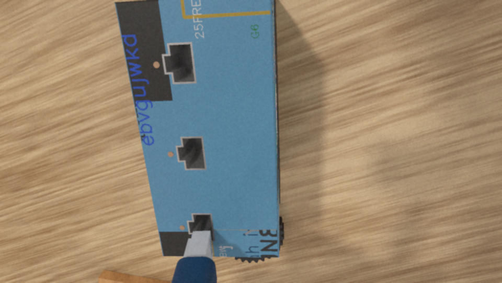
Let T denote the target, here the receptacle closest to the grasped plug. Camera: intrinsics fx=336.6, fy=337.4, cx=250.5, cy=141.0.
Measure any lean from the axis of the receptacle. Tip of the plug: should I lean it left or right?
Right.

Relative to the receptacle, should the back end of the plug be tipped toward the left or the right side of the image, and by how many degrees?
Toward the left side, 4 degrees

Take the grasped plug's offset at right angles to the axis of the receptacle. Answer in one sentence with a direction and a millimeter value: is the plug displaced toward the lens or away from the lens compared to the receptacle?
It is displaced 5 mm away from the lens.

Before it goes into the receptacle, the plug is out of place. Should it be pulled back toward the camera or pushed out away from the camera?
Pulled back

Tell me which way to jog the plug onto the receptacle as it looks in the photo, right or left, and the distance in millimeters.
Left, 2 millimeters

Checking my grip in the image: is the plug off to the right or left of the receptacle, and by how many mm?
Right, 2 mm
